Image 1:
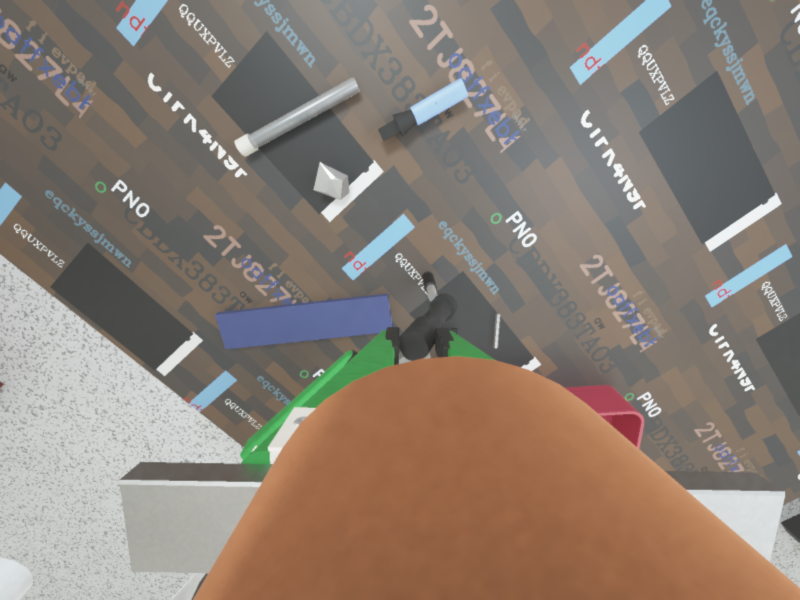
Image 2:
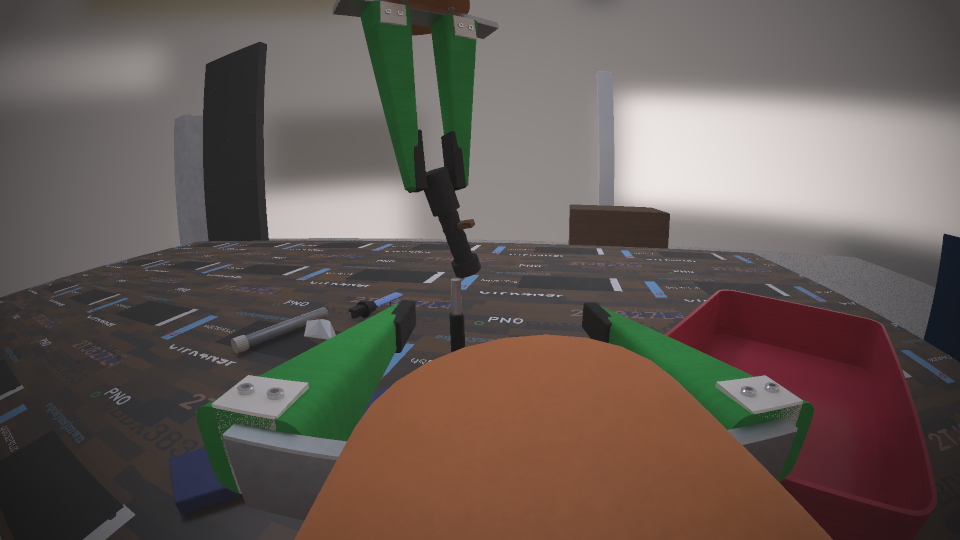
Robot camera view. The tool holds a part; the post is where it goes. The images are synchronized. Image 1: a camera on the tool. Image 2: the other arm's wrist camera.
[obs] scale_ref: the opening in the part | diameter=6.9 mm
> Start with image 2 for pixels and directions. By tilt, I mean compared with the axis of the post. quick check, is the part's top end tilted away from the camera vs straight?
no
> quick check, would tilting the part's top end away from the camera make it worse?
no
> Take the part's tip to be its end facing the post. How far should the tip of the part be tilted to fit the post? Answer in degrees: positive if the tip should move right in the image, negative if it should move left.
-18°
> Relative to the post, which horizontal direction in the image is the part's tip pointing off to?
Right
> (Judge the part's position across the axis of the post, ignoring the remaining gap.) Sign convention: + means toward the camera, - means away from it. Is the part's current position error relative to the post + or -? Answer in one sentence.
The error is -.
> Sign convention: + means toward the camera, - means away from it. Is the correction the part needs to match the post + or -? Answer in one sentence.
The correction is +.
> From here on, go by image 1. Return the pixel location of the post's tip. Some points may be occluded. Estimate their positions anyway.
(433, 298)
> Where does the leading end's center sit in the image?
(444, 305)
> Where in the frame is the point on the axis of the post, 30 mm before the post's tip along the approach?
(437, 313)
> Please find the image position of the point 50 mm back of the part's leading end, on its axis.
(423, 332)
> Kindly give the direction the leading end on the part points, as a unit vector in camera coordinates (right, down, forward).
[0.36, -0.30, 0.88]
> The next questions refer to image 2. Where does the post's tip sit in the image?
(455, 279)
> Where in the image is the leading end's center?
(468, 271)
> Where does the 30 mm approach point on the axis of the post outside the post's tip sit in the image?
(454, 234)
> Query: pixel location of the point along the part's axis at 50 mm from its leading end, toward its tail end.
(443, 201)
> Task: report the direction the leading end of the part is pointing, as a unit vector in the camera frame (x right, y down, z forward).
[0.30, 0.86, 0.40]
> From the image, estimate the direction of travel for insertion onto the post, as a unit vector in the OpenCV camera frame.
[0.01, 0.97, 0.22]
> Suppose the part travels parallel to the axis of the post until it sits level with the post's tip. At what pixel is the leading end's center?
(468, 278)
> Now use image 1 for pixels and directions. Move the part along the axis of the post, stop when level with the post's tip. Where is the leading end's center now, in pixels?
(444, 302)
